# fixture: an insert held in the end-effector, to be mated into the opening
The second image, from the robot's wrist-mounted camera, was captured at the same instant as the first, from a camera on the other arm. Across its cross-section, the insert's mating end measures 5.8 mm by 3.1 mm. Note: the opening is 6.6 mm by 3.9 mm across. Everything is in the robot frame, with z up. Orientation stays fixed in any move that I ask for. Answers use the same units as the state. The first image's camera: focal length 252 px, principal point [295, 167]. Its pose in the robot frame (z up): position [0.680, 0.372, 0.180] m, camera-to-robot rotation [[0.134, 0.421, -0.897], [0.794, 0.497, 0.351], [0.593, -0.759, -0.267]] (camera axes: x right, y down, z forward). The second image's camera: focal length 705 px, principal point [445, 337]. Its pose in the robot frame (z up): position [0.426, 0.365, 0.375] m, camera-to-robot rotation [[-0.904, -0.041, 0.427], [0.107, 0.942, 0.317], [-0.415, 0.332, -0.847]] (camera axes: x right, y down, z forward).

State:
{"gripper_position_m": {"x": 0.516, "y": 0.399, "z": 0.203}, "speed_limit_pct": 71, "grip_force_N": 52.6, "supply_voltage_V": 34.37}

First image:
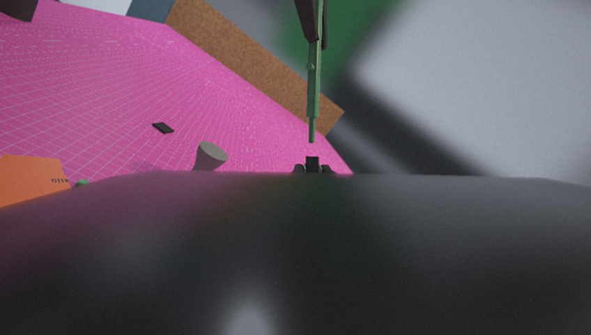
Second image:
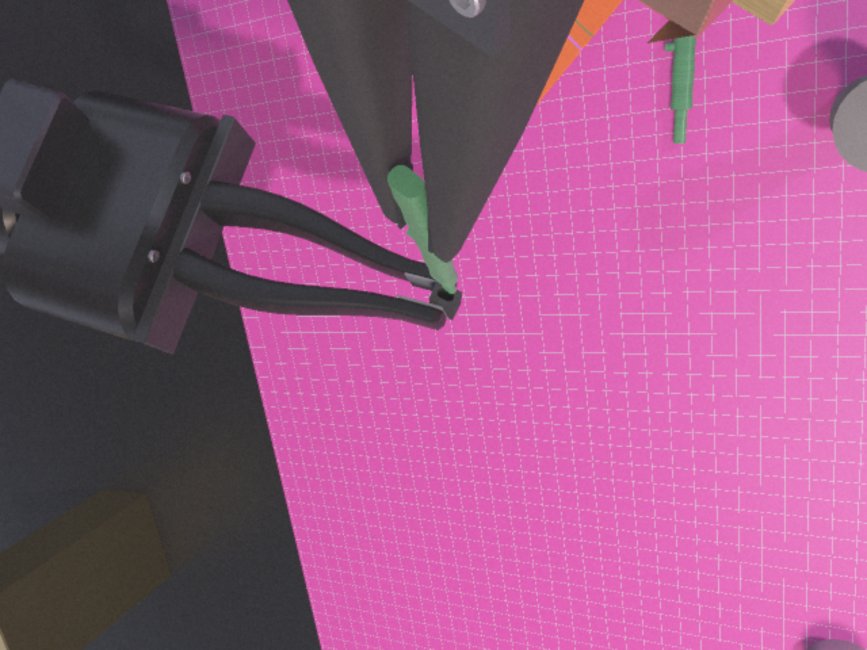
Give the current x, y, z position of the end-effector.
{"x": 0.516, "y": 0.399, "z": 0.203}
